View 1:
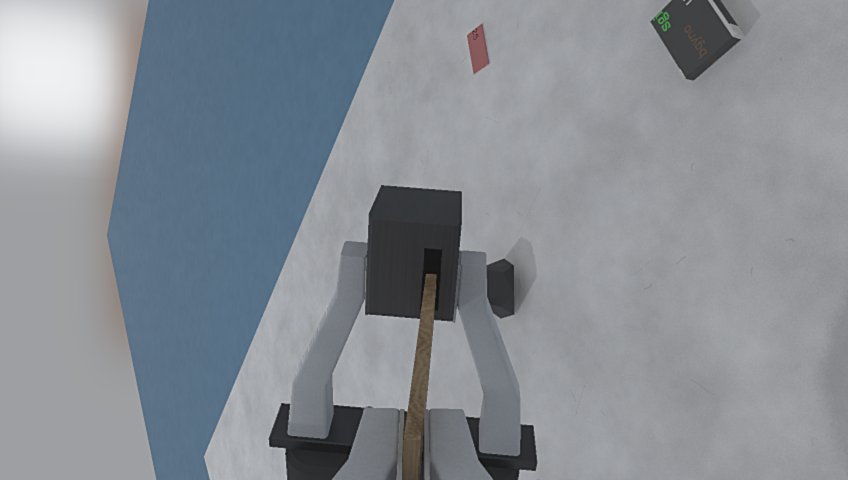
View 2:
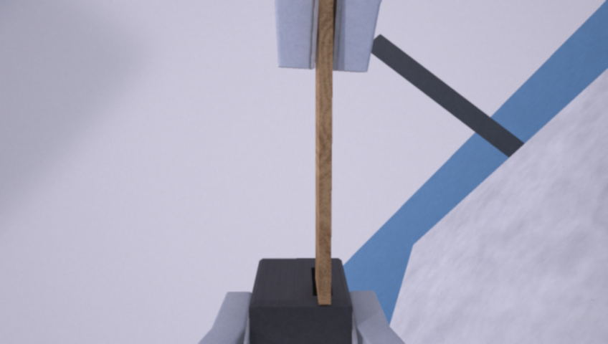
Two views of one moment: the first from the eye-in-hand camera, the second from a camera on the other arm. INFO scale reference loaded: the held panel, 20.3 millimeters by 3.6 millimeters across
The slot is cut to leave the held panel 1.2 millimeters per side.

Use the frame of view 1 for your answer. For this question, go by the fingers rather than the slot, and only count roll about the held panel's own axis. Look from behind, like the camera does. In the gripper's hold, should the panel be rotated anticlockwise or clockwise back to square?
It should be rotated anticlockwise by 2 degrees.
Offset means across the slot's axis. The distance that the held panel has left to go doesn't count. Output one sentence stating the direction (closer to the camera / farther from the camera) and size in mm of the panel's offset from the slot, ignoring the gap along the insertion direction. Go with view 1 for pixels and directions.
The panel is 7.7 mm farther from the camera.
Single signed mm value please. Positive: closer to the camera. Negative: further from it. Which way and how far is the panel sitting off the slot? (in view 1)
-7.7
